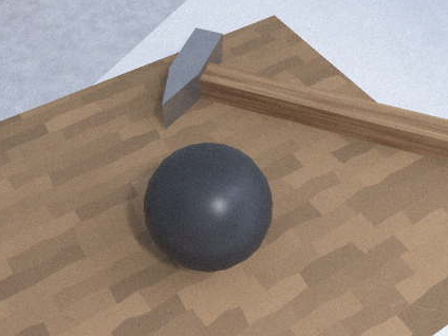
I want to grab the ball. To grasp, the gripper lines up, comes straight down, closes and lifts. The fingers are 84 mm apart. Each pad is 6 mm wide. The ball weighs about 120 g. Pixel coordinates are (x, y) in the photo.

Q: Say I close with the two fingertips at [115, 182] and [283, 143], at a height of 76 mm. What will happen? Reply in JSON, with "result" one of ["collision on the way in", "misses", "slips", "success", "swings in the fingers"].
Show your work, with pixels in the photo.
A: Way in: clear.
Between the pads: nothing. They close 4 mm short of it.
Answer: {"result": "misses"}
